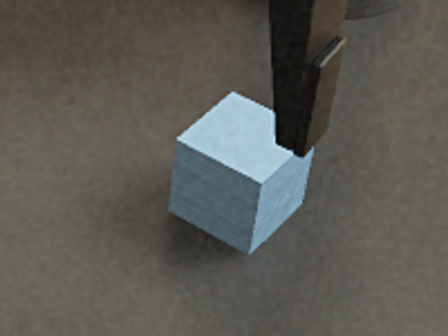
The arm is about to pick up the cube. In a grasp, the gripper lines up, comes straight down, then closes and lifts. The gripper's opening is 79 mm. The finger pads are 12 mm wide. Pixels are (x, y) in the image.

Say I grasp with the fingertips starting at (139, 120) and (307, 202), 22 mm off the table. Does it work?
Yes
